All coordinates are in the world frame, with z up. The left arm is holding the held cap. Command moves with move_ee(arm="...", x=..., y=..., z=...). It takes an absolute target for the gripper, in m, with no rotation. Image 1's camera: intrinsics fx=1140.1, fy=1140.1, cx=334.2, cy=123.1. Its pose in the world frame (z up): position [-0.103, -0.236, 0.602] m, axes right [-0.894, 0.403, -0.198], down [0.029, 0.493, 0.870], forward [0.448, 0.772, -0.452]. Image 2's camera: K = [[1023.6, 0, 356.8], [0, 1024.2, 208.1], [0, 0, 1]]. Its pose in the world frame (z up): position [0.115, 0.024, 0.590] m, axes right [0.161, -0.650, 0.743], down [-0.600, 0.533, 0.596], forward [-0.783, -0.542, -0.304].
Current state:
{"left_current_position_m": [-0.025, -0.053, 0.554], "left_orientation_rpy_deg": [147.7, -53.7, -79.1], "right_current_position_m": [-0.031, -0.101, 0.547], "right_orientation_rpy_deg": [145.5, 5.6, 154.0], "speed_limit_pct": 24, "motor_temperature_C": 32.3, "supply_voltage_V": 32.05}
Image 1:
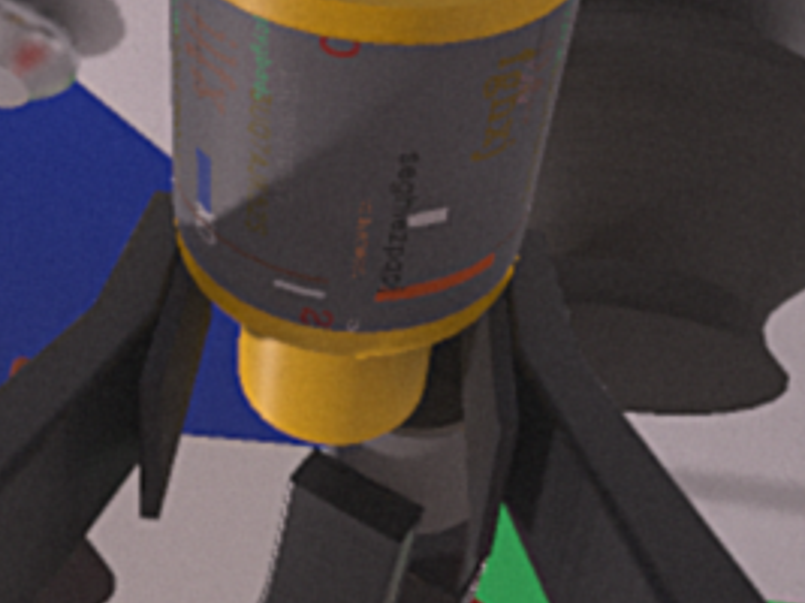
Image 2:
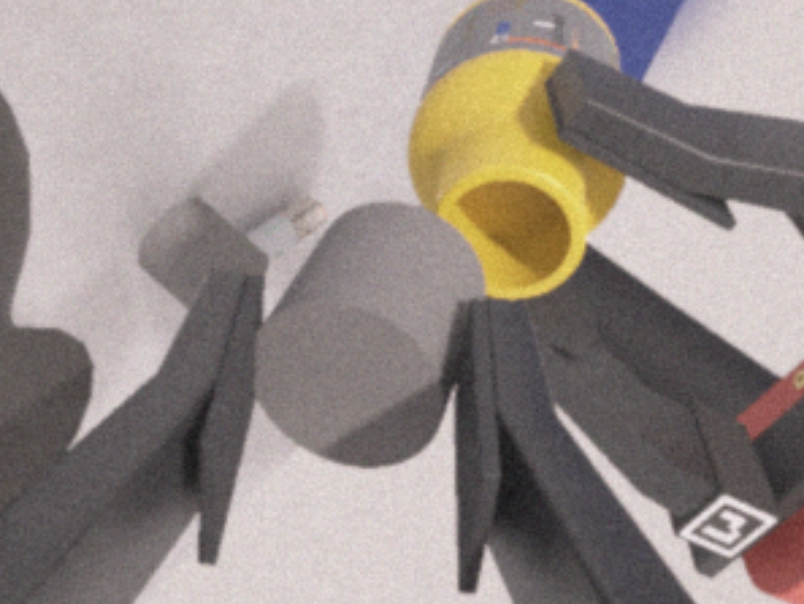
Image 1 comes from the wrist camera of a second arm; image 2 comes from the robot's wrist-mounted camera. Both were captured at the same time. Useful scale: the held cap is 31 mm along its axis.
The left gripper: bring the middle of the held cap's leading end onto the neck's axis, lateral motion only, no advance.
move_ee(arm="left", x=-0.016, y=-0.063, z=0.567)
